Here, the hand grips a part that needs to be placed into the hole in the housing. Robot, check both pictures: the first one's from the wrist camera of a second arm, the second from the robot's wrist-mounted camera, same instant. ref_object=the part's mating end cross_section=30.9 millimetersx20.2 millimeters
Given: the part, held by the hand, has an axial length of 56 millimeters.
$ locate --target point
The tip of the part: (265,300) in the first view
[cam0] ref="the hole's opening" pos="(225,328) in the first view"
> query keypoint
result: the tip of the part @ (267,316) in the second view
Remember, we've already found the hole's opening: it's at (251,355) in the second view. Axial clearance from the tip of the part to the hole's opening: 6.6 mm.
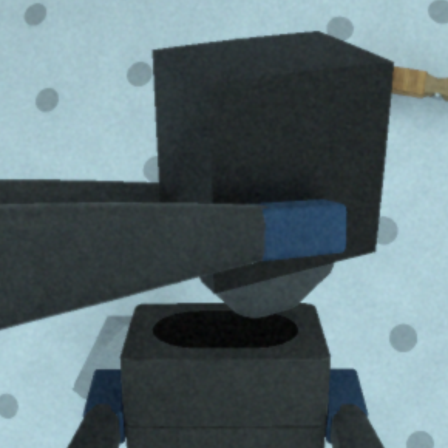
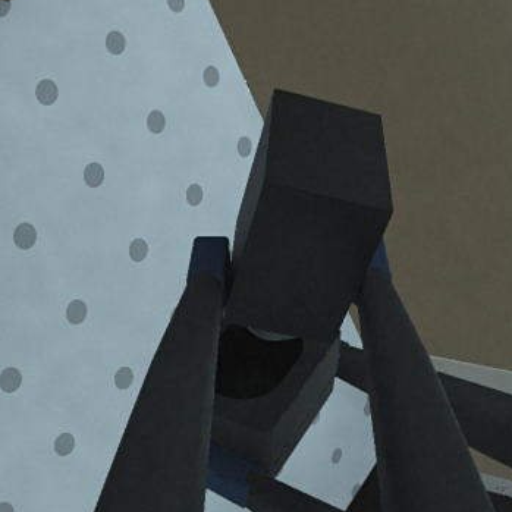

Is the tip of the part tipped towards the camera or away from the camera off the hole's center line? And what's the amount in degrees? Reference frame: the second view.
away, 6.2°
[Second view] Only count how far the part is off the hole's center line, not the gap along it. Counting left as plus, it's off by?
-3.7 mm
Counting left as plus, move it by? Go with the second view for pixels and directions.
3.7 mm
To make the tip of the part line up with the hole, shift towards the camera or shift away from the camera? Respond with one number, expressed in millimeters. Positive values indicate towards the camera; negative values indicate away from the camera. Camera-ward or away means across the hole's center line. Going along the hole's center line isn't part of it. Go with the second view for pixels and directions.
8.3
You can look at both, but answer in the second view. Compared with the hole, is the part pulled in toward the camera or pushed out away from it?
Pushed out
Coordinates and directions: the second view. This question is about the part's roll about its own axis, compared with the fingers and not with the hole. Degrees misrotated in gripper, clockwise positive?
+2.8°
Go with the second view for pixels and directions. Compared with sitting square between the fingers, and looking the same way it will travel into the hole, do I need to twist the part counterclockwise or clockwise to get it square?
counterclockwise
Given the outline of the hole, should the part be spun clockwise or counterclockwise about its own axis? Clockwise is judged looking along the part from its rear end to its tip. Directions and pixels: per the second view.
clockwise
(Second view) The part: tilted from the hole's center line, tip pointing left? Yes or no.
yes
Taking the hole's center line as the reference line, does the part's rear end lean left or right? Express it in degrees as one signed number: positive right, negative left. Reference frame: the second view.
11.4
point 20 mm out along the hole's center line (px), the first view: (225,243)
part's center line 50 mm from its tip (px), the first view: (270,85)
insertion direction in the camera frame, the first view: [0.00, 0.90, 0.43]
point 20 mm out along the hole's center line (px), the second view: (254,296)
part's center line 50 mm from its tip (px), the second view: (320,167)
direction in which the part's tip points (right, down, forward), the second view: [-0.26, 0.73, 0.63]
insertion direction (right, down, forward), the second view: [-0.06, 0.82, 0.56]
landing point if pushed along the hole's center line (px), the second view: (266,334)
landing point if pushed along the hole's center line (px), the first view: (265,327)
